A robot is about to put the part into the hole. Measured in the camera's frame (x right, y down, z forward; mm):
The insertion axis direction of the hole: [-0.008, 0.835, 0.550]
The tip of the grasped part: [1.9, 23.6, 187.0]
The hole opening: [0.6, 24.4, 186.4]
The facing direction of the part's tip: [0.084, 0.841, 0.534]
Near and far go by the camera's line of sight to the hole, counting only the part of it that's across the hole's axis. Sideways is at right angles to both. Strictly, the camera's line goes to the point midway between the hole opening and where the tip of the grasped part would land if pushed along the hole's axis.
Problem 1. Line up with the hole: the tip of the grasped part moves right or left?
left

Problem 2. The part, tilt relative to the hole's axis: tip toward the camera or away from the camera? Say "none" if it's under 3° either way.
none

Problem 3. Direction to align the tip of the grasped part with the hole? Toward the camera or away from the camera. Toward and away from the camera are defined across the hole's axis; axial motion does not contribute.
toward

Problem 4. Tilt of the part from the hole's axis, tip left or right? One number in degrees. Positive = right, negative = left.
5
